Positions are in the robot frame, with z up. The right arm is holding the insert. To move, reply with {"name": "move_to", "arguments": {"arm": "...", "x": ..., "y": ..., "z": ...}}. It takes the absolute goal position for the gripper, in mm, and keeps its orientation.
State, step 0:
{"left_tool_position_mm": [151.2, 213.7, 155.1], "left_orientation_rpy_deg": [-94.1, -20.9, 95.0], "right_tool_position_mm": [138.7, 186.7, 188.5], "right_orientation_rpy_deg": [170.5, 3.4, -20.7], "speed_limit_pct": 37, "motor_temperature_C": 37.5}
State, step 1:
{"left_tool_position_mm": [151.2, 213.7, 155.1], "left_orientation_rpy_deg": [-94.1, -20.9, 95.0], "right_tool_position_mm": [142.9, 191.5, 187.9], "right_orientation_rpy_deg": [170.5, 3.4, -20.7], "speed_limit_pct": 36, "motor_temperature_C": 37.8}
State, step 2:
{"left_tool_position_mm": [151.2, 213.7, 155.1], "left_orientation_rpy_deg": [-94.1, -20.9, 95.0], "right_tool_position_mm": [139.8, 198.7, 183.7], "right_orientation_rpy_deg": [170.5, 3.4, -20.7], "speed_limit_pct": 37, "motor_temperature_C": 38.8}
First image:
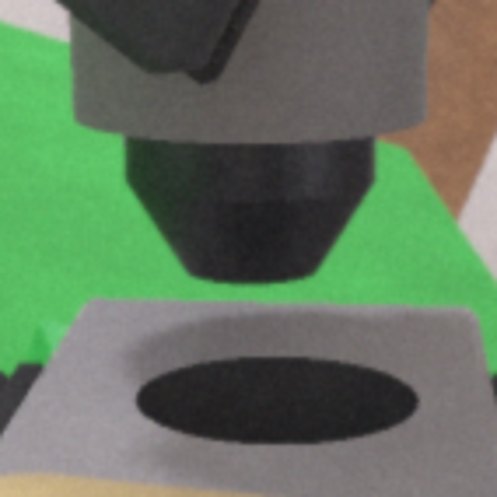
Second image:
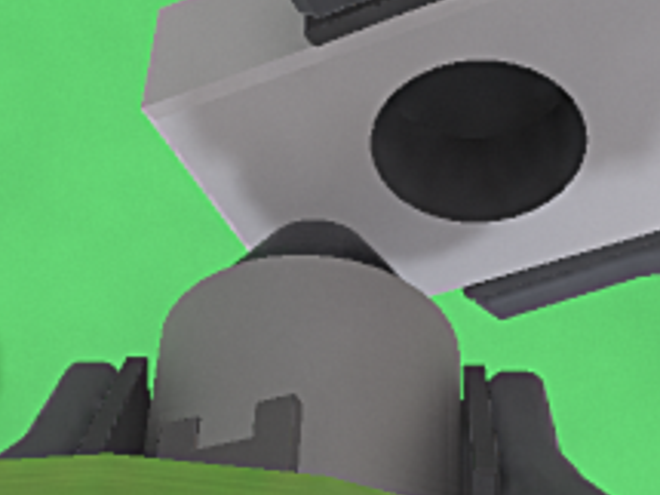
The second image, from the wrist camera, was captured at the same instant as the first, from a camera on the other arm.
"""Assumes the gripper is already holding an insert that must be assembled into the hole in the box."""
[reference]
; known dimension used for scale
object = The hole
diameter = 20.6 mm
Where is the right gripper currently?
[139.8, 198.7, 183.7]
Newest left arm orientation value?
[-94.1, -20.9, 95.0]
